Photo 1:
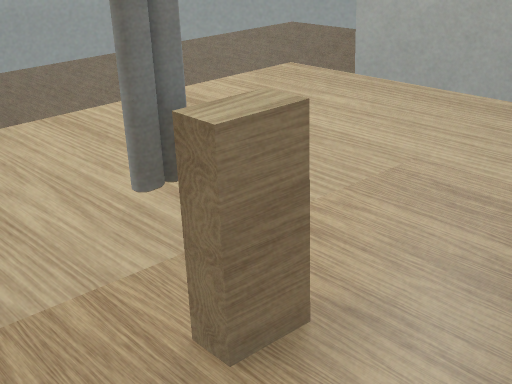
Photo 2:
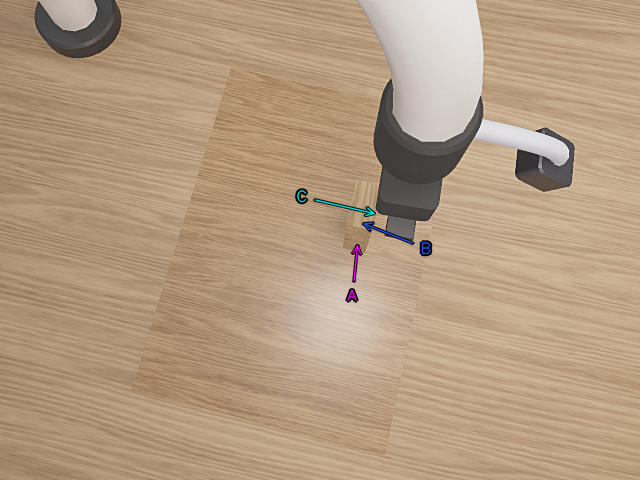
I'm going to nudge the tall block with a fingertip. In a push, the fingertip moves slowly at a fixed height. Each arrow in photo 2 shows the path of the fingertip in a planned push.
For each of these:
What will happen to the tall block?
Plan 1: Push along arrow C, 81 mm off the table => It starts to tip over.
